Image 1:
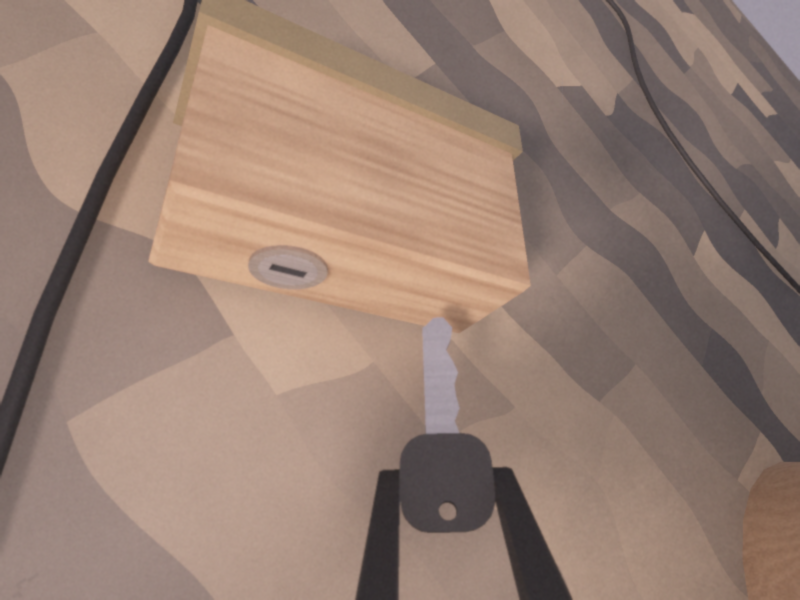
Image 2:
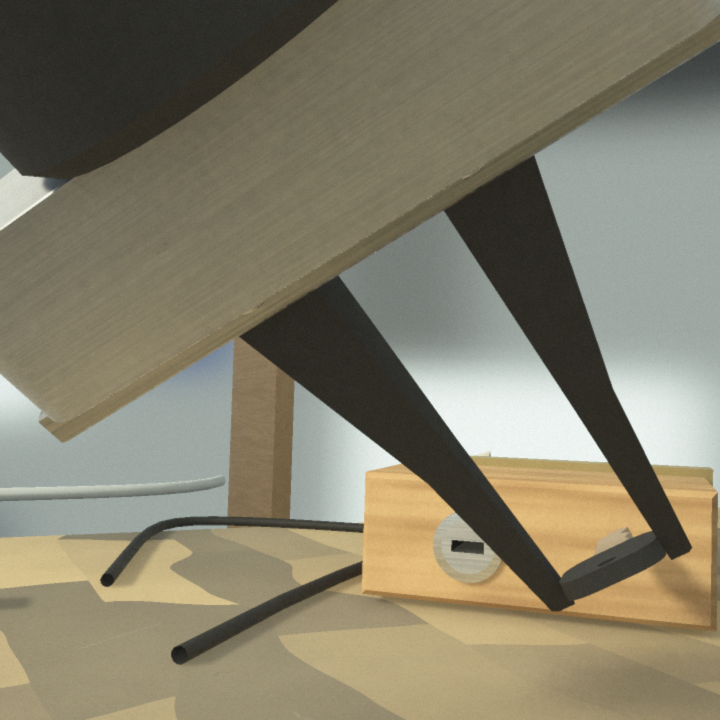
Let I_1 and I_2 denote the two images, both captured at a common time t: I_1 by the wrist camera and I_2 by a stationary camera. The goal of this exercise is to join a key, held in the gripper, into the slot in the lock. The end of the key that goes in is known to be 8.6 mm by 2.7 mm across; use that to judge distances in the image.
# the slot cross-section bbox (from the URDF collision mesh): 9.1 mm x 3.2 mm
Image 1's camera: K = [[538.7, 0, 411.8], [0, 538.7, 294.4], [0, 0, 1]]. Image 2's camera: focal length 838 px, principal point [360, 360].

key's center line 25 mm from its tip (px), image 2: [614, 552]
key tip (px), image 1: [438, 319]
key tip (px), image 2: [617, 536]
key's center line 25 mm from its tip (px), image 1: [442, 412]
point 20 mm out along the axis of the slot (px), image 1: [280, 344]
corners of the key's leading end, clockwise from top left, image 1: [433, 317], [443, 317], [442, 322], [433, 322]
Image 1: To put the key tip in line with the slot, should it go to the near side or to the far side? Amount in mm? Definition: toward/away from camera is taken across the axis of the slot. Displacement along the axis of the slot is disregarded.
10 mm to the near side
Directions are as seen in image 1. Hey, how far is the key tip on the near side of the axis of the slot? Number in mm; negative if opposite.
-10
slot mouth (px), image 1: [288, 270]
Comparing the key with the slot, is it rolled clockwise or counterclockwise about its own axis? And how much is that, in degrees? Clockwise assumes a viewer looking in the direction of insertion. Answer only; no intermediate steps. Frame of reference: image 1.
30° counterclockwise
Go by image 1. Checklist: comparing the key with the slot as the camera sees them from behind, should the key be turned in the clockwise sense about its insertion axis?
Yes
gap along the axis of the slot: 8 mm
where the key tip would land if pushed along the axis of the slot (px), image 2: [618, 531]
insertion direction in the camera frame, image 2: [0.32, 0.06, 0.95]
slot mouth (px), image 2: [467, 547]
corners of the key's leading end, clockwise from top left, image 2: [610, 533], [619, 528], [625, 538], [615, 543]
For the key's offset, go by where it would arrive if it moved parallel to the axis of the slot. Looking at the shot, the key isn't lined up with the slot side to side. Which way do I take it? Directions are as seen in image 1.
Left
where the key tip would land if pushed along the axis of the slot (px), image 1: [436, 292]
